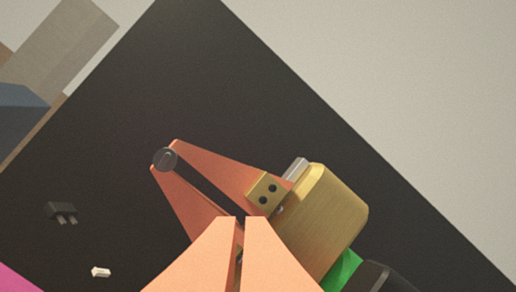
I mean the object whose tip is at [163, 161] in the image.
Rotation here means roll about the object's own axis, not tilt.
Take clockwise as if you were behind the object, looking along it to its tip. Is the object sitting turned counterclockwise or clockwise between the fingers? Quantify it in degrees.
Clockwise, 10 degrees
